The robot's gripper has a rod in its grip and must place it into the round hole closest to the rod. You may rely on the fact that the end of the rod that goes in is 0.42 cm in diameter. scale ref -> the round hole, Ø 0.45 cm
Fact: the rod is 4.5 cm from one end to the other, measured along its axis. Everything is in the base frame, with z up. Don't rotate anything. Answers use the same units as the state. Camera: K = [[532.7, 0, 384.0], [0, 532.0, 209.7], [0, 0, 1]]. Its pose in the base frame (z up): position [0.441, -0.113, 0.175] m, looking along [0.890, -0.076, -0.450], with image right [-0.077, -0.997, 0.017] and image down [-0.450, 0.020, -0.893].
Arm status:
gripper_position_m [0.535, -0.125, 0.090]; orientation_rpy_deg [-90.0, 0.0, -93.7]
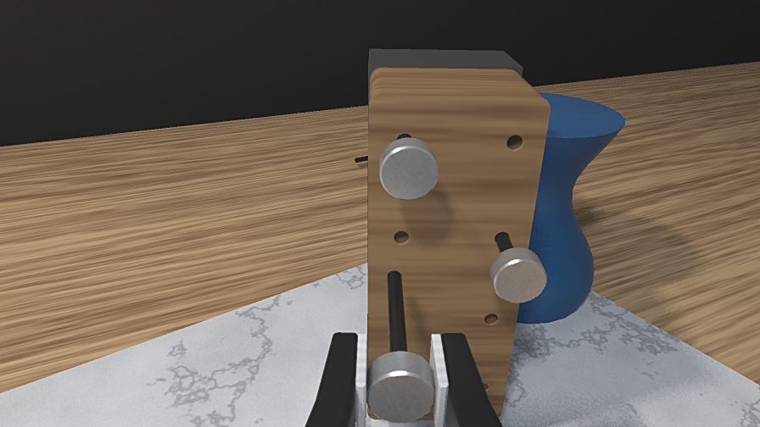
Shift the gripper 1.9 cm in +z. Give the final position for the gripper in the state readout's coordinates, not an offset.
[0.535, -0.125, 0.109]
